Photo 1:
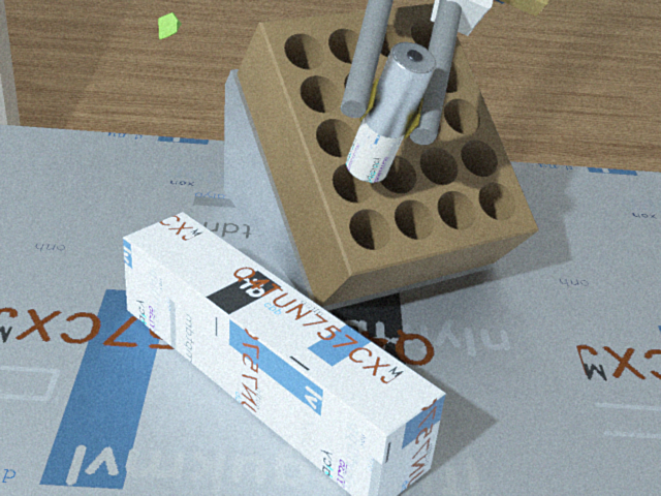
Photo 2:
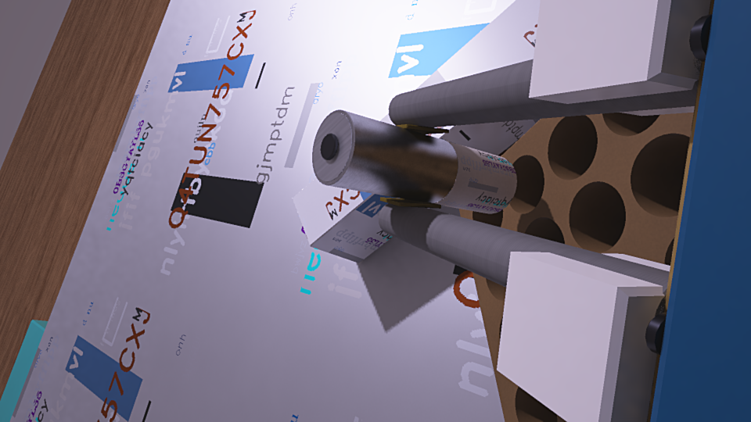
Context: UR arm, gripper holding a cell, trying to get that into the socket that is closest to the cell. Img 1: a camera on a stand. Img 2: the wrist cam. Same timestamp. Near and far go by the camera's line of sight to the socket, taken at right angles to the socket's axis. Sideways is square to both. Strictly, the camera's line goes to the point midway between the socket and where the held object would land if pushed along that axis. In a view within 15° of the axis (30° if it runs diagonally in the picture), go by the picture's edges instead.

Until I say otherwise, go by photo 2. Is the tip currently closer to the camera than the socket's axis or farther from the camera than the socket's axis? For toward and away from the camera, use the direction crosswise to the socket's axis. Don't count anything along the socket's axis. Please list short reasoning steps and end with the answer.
Photo 2: tip at (492, 185), socket at (524, 184)
Photo 1: tip at (366, 167), socket at (352, 183)
Let g be the gap along the axis, d the offset away from photo 2's camera, and s the offset downward in photo 2
s ≈ 1.2 mm
In photo 2 it looks 10.7 mm out along the axis: 0.79 g + 0.62 d = 10.7
In photo 1 it looks 10.3 mm out along the axis: 0.54 g - 0.77 d + 0.33 s = 10.3
Solving: g = 15.2 mm, d = -2.2 mm
Final answer: Closer

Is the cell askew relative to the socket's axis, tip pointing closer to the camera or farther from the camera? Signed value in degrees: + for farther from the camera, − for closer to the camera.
16

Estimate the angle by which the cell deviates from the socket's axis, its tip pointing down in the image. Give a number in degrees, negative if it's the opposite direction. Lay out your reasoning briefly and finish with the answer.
Tip at (492, 185)
50 mm back along its center line: (387, 160)
If it were straight, that would be at (363, 174)
The difference has a component of 15.9 px up in the image
At about 3.22 px/mm, that's 15.9 / 3.22 = 4.9 mm
Its tail end leans asin(4.9 / 50) = 6° that way, so its tip points down in the image
Final answer: 6
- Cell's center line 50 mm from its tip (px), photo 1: (399, 91)
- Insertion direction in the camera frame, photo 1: [-0.32, 0.36, 0.88]
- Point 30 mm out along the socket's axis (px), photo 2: (454, 178)
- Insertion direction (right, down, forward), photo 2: [0.93, 0.05, 0.36]
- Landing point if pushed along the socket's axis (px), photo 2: (527, 187)
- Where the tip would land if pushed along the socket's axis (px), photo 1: (355, 180)

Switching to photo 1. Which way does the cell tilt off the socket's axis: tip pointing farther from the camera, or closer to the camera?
Closer

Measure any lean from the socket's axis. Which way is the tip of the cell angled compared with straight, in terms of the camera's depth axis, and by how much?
Toward the camera, 13°
